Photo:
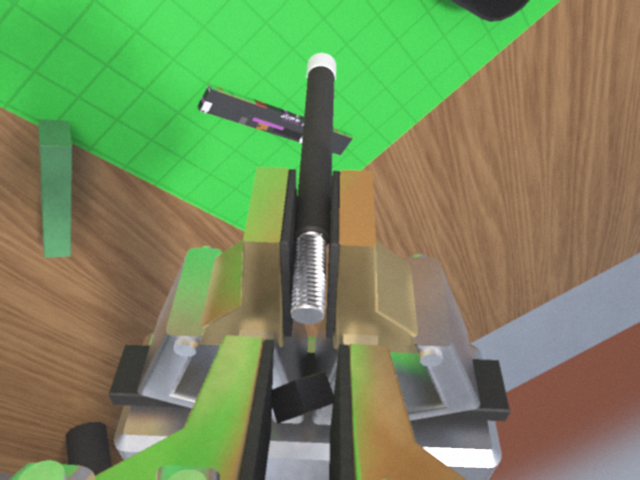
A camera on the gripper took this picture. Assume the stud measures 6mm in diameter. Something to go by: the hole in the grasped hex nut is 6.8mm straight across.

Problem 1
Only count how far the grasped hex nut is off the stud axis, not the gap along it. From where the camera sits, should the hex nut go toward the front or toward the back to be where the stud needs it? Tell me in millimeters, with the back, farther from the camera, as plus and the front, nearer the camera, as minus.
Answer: -0.8 mm
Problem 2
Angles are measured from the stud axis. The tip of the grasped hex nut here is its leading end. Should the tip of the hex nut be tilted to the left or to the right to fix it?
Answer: The tip should be tilted to the right.
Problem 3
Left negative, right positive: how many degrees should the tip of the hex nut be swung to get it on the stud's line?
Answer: 22.1°
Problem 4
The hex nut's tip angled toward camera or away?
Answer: toward
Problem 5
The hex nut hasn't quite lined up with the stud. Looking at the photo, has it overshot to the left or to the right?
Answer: It has overshot to the left.
